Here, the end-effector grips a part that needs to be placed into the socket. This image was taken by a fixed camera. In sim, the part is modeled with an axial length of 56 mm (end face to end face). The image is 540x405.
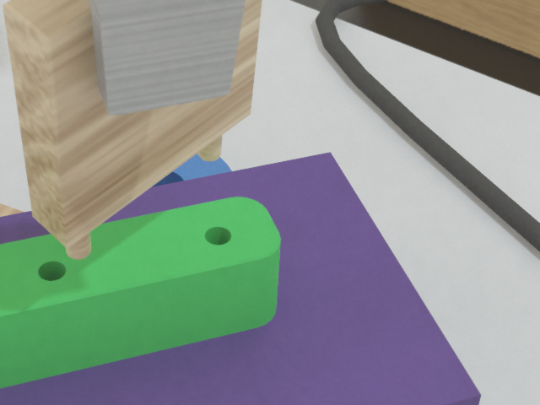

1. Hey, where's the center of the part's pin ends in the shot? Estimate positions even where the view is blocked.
[146, 201]
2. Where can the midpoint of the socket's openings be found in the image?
[136, 253]
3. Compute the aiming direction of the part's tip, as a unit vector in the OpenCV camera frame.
[-0.08, 0.59, 0.80]
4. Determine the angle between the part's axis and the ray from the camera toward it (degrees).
36
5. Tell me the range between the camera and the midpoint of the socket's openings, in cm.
20.8 cm
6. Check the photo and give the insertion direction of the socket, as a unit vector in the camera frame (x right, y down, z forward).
[-0.04, 0.75, 0.66]
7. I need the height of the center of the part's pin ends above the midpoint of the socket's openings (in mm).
11.1
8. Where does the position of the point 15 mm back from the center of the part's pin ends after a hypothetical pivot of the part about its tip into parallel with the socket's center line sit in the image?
[143, 131]
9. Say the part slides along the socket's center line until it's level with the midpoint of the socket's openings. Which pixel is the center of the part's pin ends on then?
[148, 248]
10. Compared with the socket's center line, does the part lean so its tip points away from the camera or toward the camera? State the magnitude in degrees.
12° away
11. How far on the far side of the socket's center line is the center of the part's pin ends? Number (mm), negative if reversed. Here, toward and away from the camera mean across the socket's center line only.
1.1
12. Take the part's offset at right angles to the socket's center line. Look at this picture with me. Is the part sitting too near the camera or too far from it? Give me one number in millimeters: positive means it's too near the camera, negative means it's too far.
-1.1 mm
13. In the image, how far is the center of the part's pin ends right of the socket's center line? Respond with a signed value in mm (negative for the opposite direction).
2.0
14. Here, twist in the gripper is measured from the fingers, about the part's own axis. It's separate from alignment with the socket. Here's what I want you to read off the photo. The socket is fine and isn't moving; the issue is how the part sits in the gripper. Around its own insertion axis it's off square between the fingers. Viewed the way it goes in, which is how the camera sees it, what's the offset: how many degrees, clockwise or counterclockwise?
27 degrees counterclockwise
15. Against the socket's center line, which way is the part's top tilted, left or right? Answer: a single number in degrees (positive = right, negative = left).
1
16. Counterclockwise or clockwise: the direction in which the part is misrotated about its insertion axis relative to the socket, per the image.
counterclockwise
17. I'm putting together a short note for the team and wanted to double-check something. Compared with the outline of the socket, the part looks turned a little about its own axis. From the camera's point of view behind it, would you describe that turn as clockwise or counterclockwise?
Counterclockwise
